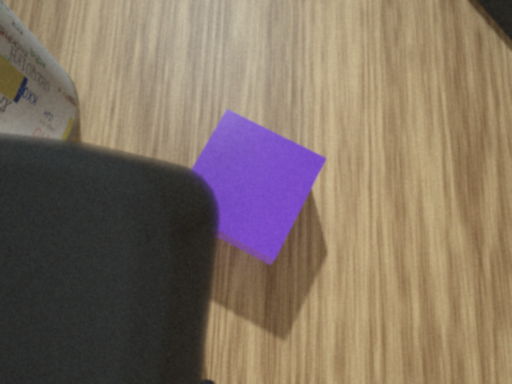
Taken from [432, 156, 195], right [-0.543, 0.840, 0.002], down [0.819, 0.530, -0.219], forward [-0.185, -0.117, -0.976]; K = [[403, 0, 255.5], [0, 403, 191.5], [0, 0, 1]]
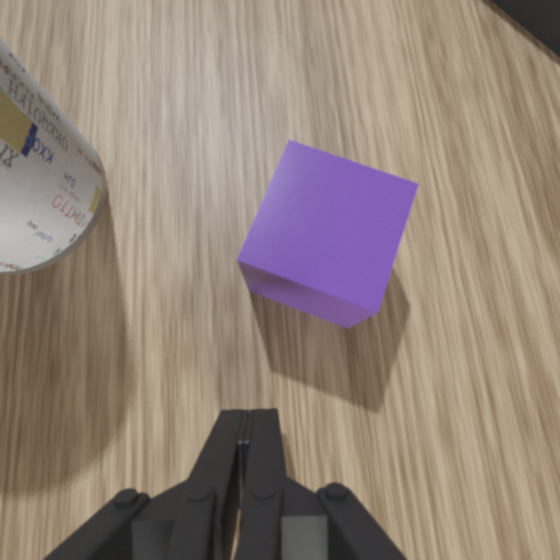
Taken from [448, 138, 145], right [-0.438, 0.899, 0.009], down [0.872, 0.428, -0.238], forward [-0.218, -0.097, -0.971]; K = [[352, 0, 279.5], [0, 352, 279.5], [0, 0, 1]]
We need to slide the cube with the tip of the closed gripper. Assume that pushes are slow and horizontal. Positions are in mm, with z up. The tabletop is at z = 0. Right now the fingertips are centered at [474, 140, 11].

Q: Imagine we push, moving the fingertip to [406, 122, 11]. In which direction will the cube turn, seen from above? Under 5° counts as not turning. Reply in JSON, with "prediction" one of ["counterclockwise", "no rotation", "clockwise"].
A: {"prediction": "clockwise"}
